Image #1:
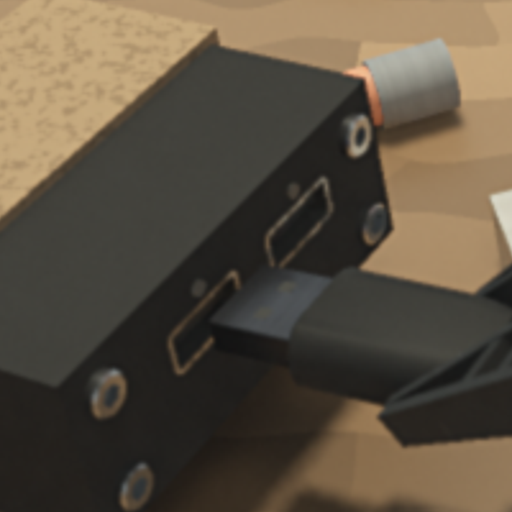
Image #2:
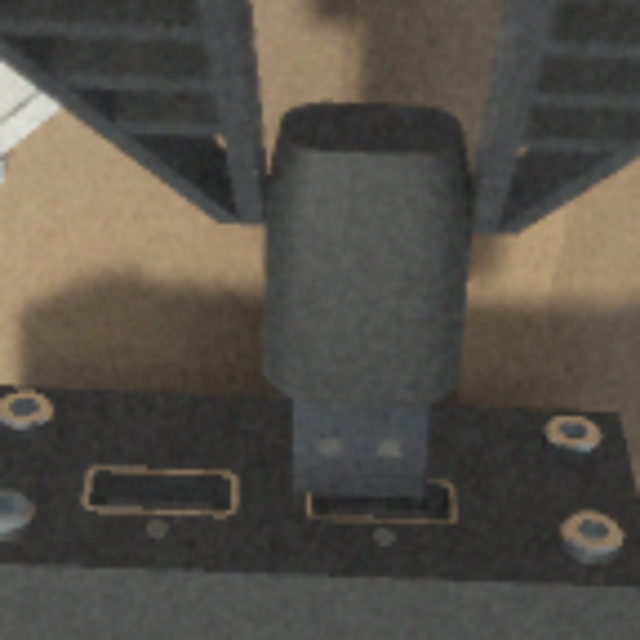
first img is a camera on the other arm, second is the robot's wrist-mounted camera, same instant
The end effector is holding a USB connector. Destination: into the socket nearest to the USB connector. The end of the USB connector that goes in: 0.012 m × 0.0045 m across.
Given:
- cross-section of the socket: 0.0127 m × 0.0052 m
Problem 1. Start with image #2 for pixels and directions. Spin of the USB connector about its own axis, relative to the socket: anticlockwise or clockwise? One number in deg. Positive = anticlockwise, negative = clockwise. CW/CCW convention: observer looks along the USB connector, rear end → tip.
-2.8
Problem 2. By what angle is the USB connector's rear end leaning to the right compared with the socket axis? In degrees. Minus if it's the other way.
-2.4
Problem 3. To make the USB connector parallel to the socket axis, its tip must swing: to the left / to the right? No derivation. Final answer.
Left
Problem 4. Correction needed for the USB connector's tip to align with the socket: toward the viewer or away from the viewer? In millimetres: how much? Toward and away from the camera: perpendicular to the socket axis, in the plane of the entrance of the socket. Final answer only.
1.8 mm away
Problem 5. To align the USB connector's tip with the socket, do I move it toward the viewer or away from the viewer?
Away
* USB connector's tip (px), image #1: x=238, y=306
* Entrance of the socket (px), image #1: x=206, y=322
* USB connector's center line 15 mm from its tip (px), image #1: x=345, y=330
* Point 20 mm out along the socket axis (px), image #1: x=345, y=362
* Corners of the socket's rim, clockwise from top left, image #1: x=233, y=273, x=241, y=306, x=179, y=372, x=170, y=339
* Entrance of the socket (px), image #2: x=381, y=500
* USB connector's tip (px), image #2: x=358, y=481
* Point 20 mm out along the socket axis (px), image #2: x=400, y=317
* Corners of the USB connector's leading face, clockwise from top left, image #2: x=292, y=462, x=425, y=467, x=425, y=500, x=289, y=495
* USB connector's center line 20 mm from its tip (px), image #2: x=365, y=294
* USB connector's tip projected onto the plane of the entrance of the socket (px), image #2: x=355, y=510
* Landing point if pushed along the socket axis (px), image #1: x=215, y=299
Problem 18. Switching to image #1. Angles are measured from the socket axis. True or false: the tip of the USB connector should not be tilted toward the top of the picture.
False
